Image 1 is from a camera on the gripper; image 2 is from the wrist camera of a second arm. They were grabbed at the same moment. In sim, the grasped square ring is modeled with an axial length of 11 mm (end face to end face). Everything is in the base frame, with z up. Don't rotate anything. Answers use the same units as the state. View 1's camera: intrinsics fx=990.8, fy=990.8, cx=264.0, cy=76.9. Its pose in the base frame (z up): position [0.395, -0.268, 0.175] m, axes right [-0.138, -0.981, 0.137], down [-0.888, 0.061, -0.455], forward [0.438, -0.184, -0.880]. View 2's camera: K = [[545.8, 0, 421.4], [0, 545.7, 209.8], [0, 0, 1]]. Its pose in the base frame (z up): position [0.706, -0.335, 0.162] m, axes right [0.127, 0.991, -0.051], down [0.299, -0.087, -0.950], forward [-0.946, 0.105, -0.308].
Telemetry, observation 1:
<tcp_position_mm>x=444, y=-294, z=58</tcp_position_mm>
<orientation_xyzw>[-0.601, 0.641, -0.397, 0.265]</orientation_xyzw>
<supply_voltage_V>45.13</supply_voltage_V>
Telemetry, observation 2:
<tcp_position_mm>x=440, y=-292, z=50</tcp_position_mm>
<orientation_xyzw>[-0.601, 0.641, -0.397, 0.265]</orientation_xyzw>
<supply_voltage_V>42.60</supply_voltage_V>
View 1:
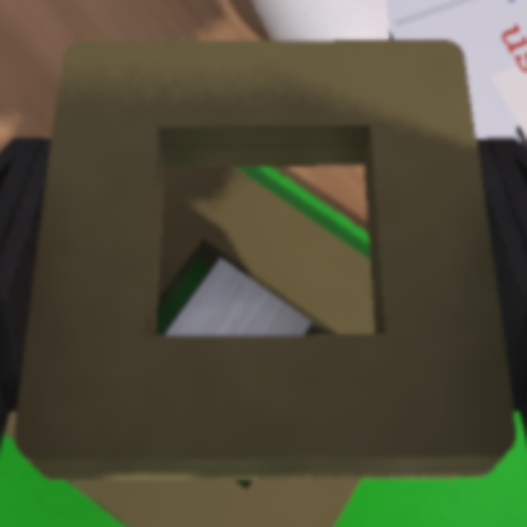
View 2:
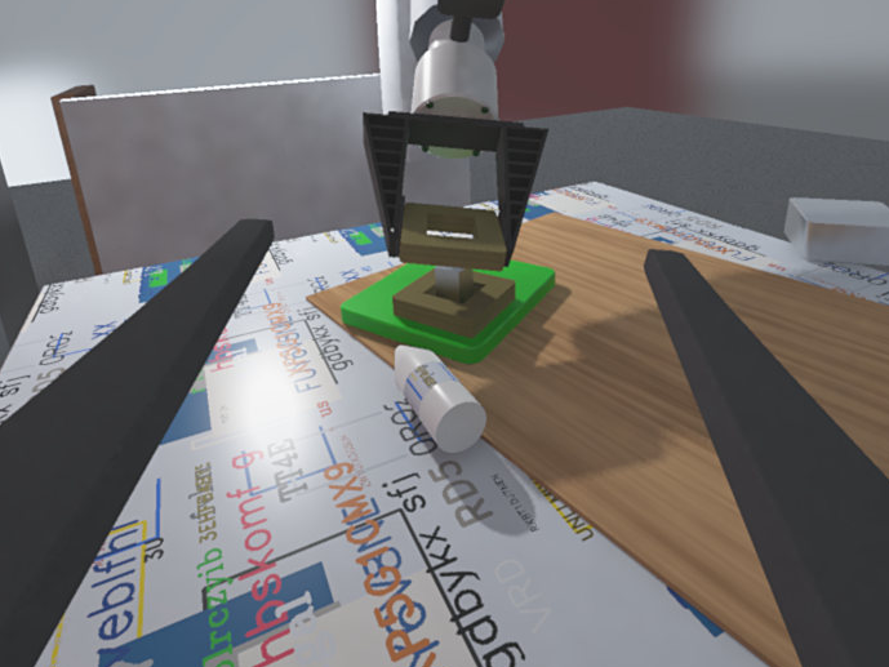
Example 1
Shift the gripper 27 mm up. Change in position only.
x=0, y=0, z=27

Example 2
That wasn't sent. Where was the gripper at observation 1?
x=444, y=-294, z=58

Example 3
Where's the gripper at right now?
x=440, y=-292, z=50

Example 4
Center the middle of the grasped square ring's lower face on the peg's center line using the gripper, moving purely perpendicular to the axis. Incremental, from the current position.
x=-6, y=3, z=0
